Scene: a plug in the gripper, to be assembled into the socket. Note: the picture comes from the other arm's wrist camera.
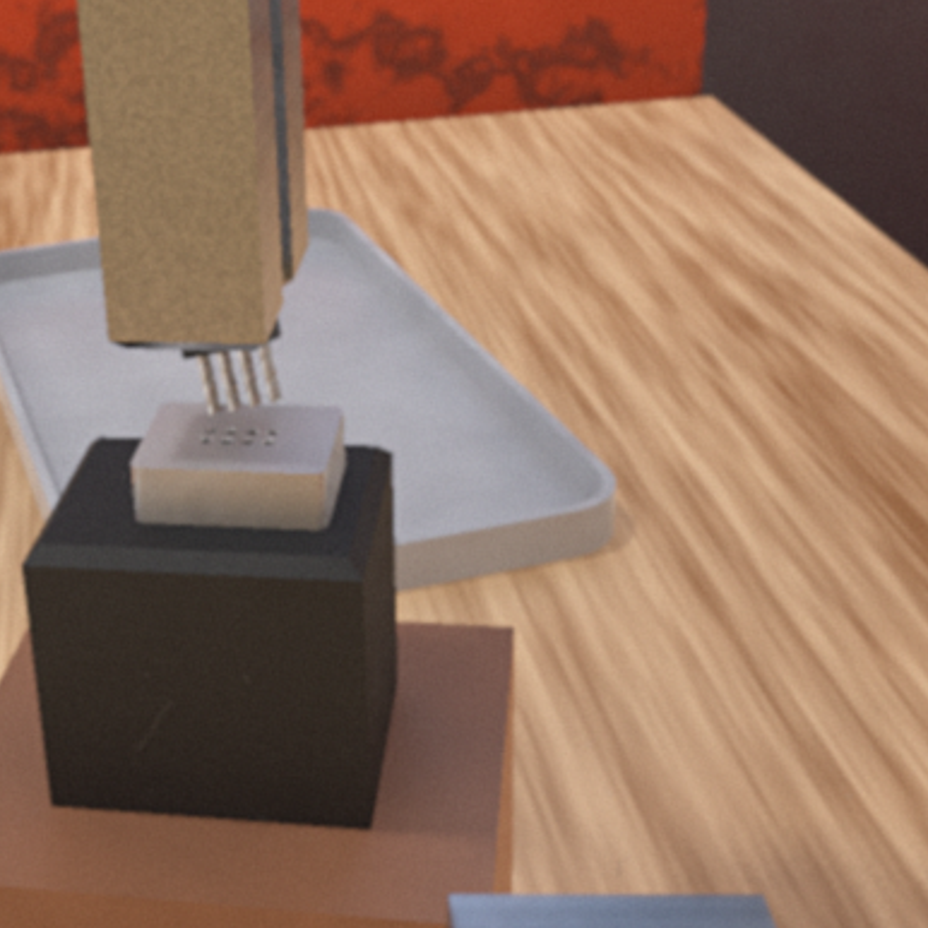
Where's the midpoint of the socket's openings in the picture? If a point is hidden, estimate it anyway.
(239, 436)
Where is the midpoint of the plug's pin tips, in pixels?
(245, 406)
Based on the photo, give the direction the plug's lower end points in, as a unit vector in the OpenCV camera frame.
[0.22, 0.97, 0.07]
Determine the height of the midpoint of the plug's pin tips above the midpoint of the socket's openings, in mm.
2
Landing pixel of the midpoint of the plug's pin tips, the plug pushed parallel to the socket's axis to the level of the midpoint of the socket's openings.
(246, 418)
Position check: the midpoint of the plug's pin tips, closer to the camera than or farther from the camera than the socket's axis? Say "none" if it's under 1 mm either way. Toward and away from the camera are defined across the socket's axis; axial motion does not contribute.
farther
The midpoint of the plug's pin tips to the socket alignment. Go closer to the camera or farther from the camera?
closer
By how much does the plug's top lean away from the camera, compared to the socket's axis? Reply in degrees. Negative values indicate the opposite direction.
20
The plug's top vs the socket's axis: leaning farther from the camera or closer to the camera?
farther
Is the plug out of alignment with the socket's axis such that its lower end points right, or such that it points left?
right
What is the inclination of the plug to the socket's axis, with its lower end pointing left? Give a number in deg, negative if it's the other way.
-9
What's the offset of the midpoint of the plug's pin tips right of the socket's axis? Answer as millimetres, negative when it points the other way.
1
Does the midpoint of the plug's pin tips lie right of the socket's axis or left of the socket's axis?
right
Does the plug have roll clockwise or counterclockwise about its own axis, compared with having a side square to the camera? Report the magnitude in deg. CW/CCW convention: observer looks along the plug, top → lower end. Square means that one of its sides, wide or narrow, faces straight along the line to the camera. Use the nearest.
14° clockwise
